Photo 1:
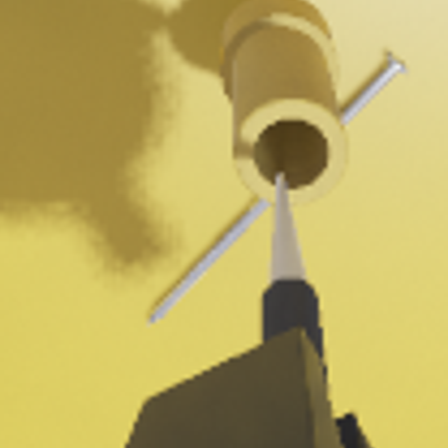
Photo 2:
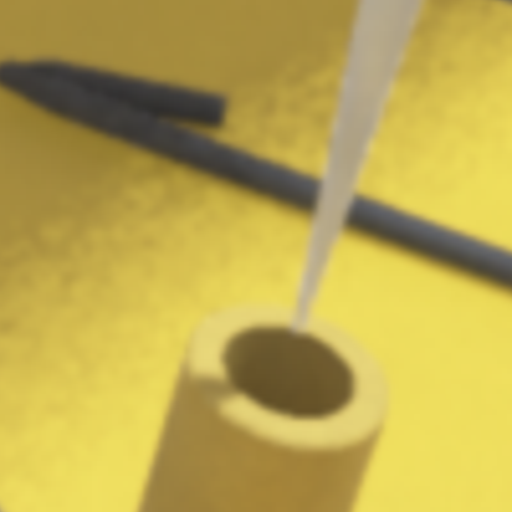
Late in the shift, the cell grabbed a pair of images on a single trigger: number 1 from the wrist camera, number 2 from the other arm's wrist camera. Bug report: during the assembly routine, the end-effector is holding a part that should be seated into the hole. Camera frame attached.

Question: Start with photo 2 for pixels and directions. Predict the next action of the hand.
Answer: It's lined up and straight, so push it straight in.
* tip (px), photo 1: (280,176)
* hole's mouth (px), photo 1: (291,154)
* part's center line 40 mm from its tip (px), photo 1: (289,300)
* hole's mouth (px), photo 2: (288,371)
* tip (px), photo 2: (297,329)
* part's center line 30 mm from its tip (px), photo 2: (380,35)
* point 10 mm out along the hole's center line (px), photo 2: (317,280)
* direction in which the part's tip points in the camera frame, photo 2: [-0.12, 0.84, 0.52]
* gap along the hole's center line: 6.2 mm
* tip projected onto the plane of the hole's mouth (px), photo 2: (279,385)
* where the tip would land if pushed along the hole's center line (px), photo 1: (278,160)

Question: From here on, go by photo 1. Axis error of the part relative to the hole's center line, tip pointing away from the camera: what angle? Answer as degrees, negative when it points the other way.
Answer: 1

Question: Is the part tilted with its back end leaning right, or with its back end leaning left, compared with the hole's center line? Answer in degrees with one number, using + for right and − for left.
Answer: -1
